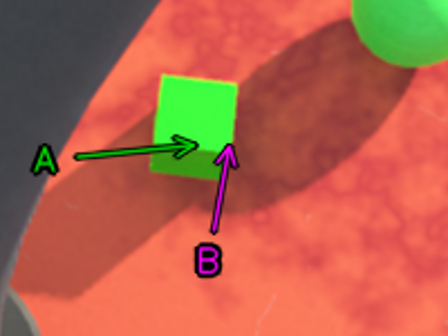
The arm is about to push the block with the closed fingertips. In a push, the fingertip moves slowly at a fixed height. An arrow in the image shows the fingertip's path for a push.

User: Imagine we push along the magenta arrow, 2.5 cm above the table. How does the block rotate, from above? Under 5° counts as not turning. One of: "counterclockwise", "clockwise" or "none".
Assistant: counterclockwise
